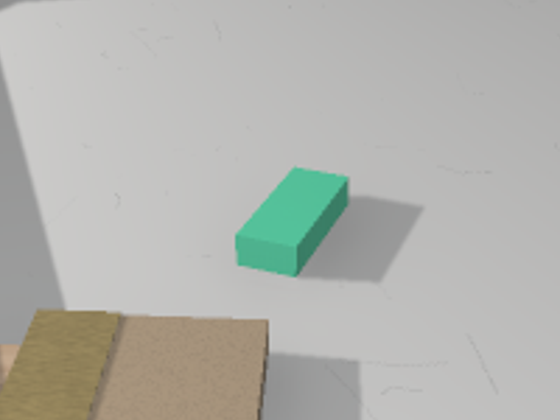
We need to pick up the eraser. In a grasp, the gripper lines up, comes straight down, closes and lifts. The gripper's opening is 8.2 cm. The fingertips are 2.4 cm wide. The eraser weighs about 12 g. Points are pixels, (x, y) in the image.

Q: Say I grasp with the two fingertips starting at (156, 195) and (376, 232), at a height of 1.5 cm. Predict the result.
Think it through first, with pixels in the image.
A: Way in: clear.
Between the pads: nothing. They close 0.2 cm short of it.
Answer: The fingers miss it, and close on air.
